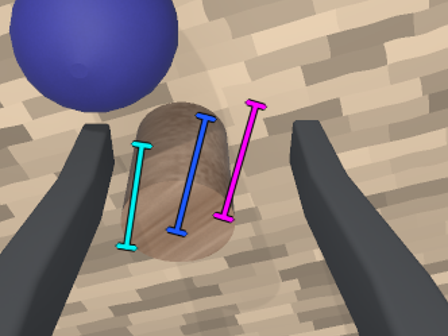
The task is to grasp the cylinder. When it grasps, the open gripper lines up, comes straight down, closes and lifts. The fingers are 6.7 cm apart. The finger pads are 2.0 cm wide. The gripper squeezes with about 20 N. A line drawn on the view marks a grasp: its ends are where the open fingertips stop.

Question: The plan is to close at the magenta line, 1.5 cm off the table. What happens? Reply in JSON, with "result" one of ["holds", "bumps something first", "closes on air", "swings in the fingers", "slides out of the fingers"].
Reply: {"result": "slides out of the fingers"}
